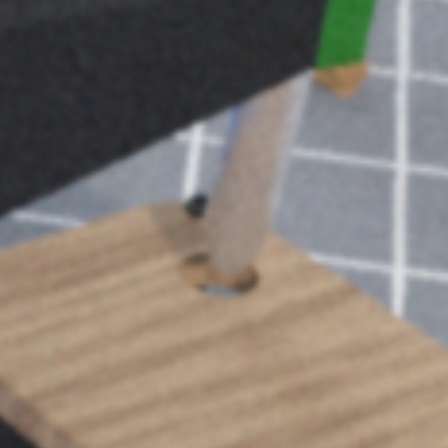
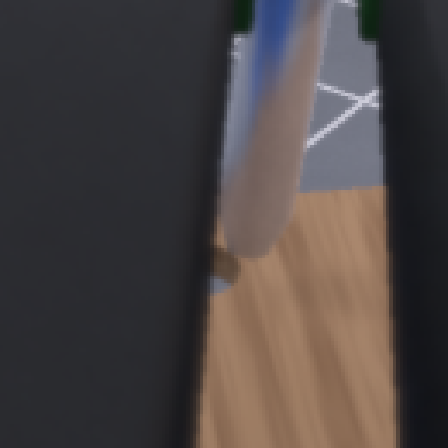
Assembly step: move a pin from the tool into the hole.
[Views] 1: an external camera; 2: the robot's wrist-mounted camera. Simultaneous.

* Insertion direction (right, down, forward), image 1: [-0.02, 0.85, 0.53]
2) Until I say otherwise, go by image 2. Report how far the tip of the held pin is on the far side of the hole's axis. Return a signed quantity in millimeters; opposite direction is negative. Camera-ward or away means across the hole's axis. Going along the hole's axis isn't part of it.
-4
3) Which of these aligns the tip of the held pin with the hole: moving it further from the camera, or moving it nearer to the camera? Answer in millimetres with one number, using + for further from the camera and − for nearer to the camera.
4
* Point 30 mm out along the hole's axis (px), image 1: (250, 77)
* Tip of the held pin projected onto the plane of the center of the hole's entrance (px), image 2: (247, 289)
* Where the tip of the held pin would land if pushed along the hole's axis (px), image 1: (220, 302)
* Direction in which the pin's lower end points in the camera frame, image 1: [-0.07, 0.78, 0.62]
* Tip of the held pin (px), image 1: (227, 261)
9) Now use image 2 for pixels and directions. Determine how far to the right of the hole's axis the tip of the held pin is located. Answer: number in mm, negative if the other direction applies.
6
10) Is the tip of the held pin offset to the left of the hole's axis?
No
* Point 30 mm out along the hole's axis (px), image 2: (192, 48)
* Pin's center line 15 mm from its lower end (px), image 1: (250, 170)
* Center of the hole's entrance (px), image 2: (193, 268)
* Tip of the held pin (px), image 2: (248, 245)
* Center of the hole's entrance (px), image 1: (218, 273)
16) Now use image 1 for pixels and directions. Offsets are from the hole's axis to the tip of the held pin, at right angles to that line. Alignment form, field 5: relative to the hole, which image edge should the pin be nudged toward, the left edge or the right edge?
Left edge
